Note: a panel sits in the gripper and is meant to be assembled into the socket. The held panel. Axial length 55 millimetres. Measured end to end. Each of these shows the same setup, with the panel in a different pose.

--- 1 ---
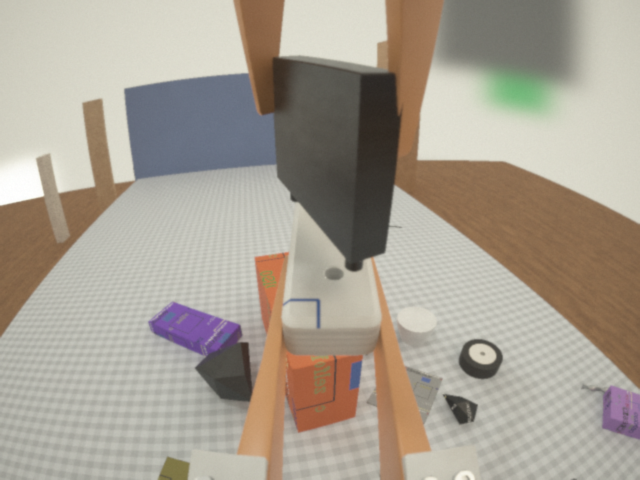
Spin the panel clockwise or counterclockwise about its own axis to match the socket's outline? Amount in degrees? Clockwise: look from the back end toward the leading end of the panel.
Clockwise, 25°
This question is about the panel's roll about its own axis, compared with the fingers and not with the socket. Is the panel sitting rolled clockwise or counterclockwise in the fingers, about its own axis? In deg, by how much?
Clockwise, 17°
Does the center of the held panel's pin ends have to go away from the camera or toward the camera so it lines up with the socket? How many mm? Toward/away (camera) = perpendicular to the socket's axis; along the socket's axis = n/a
Away, 9 mm
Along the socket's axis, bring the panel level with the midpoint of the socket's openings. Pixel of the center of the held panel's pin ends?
(321, 248)
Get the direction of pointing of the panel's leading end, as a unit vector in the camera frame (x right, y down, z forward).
[0.00, 0.82, 0.58]
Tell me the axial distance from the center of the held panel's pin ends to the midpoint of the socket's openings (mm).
8 mm

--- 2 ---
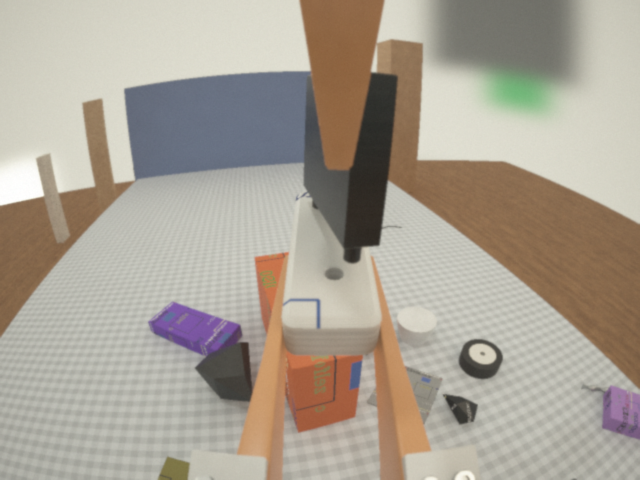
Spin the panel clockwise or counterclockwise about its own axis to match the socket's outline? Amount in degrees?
Clockwise, 13°
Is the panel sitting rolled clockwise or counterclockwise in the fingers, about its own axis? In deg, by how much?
Counterclockwise, 16°
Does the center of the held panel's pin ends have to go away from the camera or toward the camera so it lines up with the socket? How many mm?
Away, 3 mm
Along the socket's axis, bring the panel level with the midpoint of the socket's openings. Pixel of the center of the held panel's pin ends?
(332, 237)
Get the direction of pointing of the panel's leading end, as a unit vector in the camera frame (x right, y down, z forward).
[-0.04, 0.89, 0.45]
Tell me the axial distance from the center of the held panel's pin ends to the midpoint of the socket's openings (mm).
4 mm

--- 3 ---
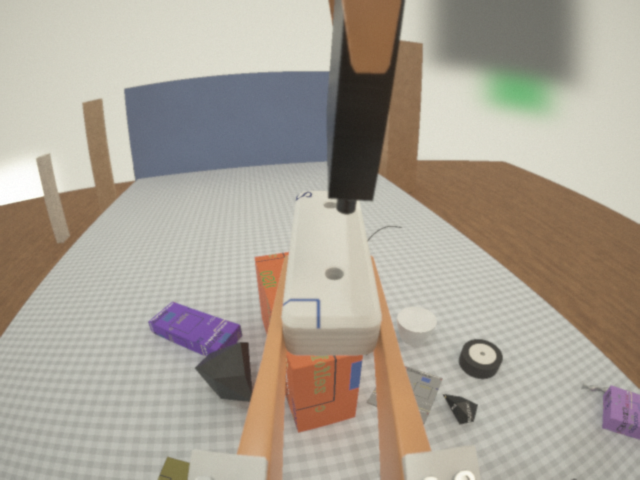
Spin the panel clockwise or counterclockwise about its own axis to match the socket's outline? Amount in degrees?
0°
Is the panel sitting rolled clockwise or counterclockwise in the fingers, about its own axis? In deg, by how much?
0°
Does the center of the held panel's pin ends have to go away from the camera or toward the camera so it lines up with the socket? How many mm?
Away, 4 mm
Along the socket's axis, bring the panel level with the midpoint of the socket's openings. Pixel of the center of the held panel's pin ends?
(339, 239)
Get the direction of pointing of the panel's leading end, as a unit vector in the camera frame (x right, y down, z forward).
[-0.06, 0.74, 0.67]
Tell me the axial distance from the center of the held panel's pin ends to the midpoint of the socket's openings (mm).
28 mm

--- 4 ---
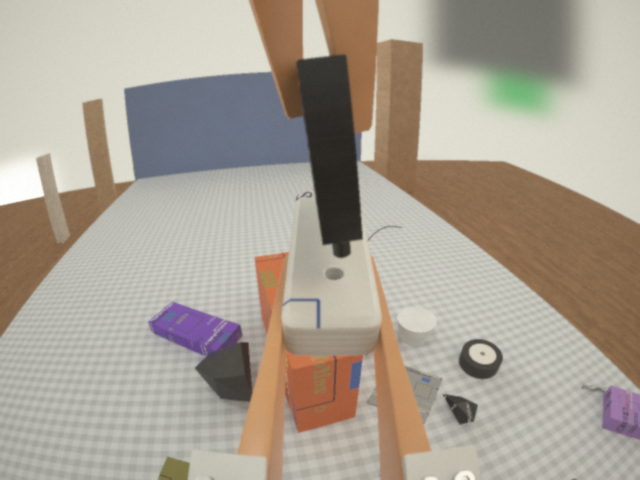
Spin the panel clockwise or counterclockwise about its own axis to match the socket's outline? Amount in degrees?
Clockwise, 5°
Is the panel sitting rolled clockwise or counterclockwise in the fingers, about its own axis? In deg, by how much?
Clockwise, 23°
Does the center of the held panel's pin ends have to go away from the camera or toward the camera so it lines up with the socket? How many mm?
Away, 4 mm
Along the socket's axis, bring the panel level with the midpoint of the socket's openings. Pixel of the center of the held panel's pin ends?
(333, 240)
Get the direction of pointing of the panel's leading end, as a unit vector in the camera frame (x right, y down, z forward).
[0.12, 0.86, 0.50]
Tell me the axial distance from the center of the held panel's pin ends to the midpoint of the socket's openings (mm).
9 mm
